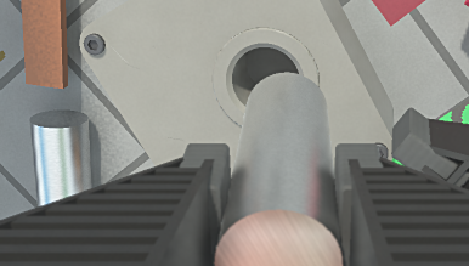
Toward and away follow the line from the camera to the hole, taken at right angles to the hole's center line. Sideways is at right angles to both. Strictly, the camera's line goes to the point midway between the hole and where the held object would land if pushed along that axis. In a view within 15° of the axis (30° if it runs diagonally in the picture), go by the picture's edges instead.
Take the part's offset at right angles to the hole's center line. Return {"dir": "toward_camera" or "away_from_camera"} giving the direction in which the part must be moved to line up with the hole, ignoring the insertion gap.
{"dir": "away_from_camera"}
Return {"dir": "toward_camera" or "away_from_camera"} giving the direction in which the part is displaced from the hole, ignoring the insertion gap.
{"dir": "toward_camera"}
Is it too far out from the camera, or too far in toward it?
Too far in toward the camera, 7.7 mm.
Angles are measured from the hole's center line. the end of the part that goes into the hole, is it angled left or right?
left
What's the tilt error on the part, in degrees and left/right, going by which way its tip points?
7° left
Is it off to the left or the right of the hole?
right
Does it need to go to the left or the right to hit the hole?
left
